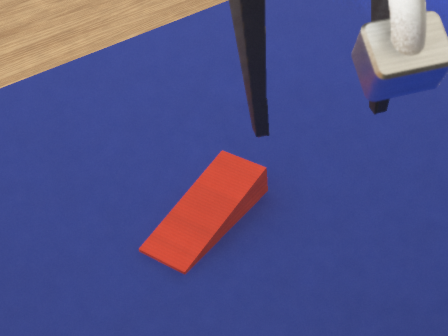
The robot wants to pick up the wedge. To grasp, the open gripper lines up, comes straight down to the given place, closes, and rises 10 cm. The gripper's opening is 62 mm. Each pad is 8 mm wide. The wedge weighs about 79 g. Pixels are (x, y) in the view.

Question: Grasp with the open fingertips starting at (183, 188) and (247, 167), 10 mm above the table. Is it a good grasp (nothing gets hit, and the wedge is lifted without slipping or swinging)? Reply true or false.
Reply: false
